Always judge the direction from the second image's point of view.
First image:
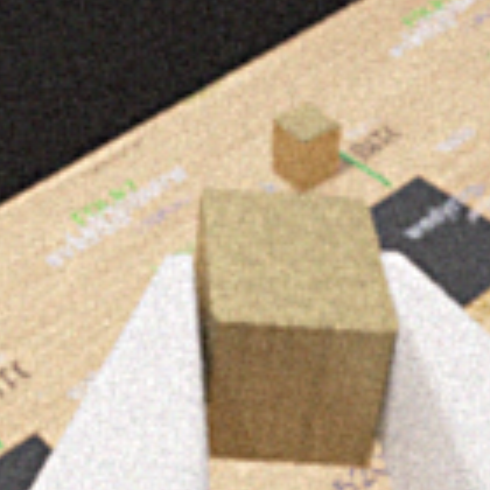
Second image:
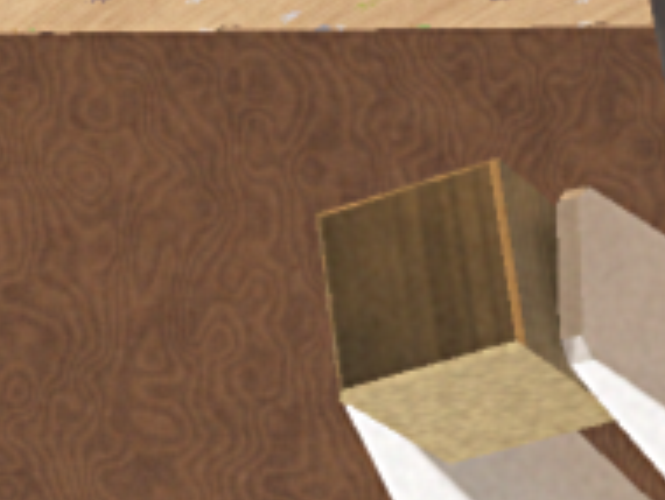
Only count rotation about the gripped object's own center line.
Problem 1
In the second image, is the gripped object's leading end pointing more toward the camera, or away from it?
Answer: Toward
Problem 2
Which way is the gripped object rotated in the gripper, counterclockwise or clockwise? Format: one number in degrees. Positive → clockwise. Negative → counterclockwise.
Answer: -5
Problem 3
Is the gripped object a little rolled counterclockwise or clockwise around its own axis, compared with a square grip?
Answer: Counterclockwise
